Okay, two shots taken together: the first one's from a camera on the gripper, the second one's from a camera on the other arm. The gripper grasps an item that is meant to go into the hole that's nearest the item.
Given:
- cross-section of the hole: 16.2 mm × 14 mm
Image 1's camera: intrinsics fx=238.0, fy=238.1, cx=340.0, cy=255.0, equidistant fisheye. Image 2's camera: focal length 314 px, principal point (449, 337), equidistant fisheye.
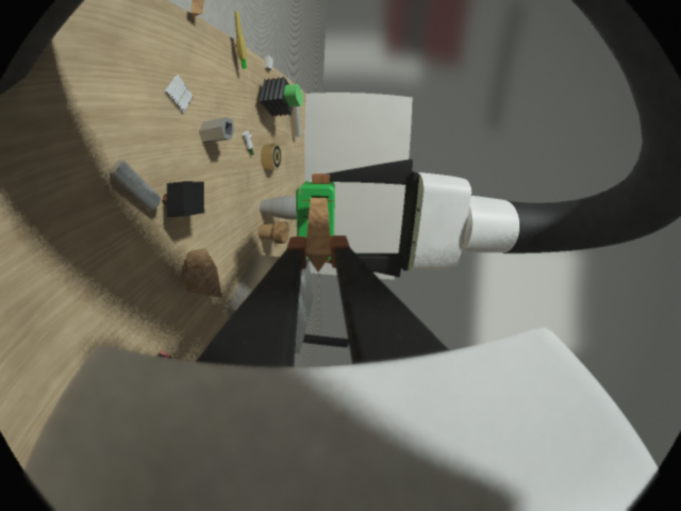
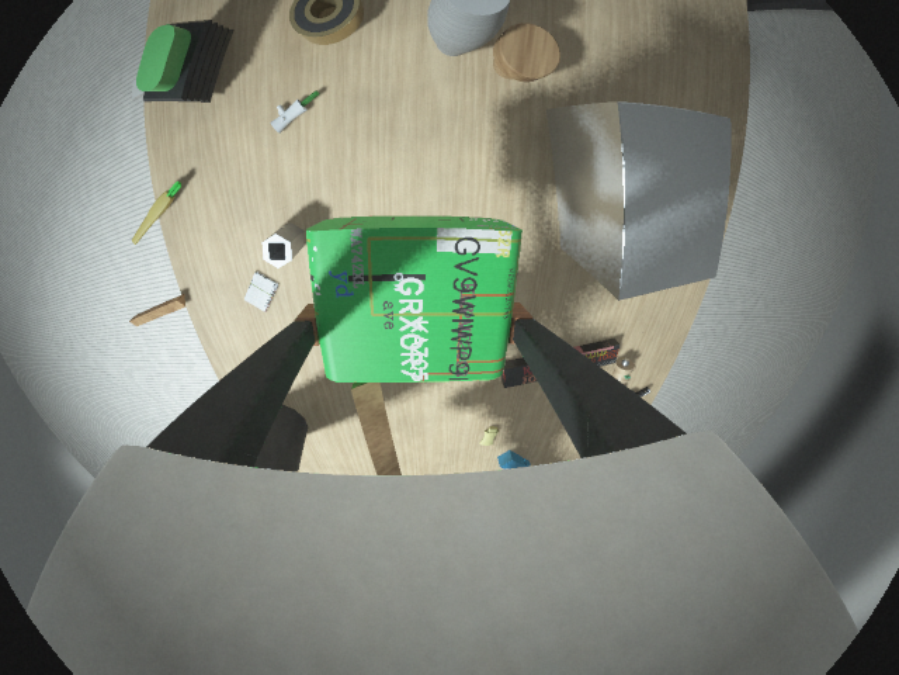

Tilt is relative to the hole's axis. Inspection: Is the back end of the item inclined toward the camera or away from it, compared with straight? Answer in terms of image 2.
The back end is inclined 5° toward the camera.
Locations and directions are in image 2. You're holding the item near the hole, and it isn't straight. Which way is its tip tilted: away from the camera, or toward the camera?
away
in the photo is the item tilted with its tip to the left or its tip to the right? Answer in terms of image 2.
left
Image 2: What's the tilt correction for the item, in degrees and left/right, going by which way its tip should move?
5° right
